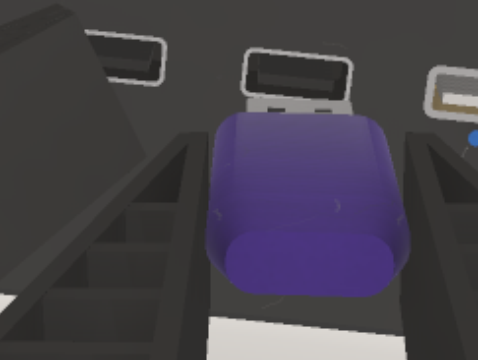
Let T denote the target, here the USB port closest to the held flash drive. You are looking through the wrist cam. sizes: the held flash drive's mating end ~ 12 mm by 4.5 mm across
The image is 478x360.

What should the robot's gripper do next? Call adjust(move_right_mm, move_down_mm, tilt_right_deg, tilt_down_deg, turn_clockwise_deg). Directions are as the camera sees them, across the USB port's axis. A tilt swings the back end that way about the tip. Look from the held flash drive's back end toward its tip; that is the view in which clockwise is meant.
adjust(0.1, 0.1, 0, 0, 5)

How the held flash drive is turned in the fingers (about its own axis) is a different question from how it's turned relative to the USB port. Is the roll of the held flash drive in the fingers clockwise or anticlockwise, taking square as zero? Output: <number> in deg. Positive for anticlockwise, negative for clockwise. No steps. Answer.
-2
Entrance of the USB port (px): [296, 76]
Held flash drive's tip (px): [298, 117]
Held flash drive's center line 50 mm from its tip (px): [309, 258]
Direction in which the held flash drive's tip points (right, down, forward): [0.02, -0.30, 0.95]
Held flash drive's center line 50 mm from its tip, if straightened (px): [307, 260]
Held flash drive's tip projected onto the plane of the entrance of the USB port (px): [295, 76]
